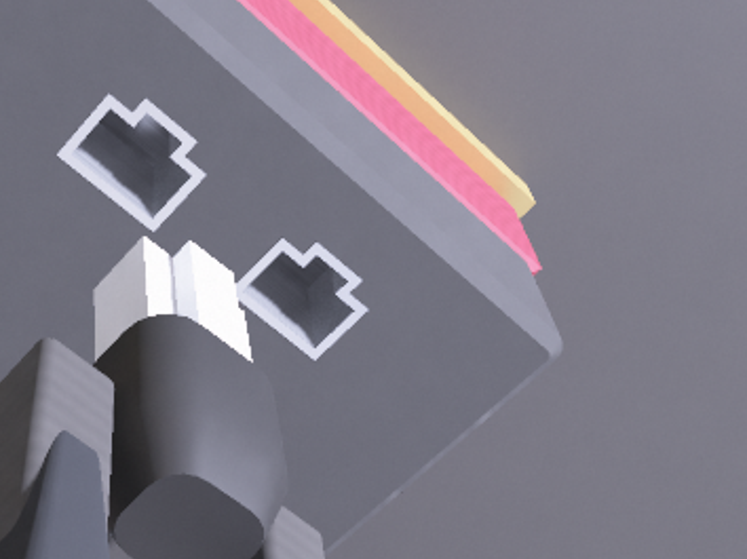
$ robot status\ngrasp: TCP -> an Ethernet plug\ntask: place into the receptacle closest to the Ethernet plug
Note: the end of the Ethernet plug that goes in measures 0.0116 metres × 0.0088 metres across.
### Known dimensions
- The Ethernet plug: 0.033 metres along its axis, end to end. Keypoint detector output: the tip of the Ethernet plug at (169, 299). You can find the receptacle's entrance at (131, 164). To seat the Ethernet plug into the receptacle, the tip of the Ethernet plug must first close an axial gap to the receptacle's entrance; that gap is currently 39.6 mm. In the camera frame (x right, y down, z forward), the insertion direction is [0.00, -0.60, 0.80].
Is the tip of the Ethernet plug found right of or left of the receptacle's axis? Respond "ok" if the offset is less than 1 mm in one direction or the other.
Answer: right

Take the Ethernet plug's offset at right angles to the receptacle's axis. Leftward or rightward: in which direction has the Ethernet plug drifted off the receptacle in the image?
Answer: Rightward

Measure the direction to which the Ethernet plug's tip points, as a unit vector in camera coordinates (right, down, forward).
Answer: [-0.04, -0.62, 0.78]

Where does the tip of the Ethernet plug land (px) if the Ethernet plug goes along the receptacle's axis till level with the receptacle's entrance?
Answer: (168, 130)

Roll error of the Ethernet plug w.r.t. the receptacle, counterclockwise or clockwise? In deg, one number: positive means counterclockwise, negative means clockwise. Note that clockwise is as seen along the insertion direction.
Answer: 0

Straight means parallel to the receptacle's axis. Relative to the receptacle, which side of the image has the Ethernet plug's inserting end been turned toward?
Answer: Left

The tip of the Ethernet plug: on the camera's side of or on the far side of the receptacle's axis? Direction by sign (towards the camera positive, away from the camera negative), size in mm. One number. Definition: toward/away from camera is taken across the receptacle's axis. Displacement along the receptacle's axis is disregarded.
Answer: 4.1

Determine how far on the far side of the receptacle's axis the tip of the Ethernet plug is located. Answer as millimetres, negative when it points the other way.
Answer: -4.1

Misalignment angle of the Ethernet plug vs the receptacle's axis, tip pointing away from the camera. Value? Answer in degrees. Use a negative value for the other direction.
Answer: -2

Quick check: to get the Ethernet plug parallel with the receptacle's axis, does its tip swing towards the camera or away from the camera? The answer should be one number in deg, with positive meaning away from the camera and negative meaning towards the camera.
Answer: 2
